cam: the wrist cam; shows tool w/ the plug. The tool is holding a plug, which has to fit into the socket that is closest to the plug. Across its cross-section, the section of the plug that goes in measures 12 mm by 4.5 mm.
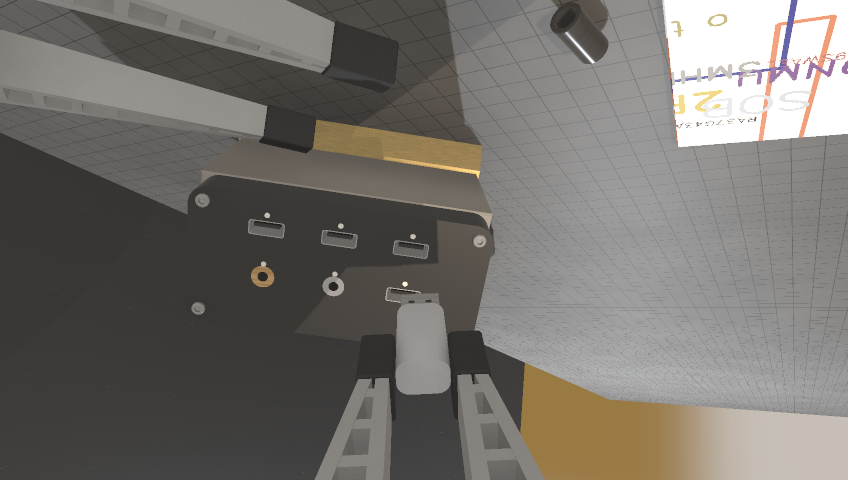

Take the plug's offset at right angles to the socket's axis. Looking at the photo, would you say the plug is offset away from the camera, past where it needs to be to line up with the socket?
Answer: Yes
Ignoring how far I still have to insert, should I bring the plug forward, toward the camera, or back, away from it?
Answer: I should bring it forward.
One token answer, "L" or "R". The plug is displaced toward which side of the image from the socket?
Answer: R
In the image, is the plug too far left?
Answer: No
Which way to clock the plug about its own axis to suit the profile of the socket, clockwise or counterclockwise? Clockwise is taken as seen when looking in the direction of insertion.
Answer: Clockwise
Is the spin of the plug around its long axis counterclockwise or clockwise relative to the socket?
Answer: Counterclockwise
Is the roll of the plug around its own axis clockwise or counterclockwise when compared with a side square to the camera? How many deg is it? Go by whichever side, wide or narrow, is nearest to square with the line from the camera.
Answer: 0 degrees
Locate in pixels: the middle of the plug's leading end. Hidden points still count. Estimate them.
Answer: (419, 299)
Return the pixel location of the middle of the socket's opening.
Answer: (410, 249)
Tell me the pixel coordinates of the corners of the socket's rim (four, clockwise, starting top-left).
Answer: (395, 240), (428, 245), (426, 258), (393, 253)
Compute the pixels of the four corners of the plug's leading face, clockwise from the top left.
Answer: (401, 294), (438, 292), (438, 305), (401, 306)
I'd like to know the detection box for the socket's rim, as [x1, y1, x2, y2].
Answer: [393, 240, 428, 258]
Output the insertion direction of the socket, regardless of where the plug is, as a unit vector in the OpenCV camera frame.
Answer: [-0.02, -0.36, 0.93]
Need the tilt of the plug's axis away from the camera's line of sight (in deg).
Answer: 26 degrees
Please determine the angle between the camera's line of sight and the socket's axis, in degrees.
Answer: 22 degrees
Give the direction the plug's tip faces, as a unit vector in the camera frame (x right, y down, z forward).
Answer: [-0.02, -0.36, 0.93]
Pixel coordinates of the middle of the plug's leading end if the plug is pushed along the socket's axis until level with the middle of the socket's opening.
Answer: (418, 254)
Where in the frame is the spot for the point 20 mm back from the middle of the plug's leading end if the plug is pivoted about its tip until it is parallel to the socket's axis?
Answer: (421, 330)
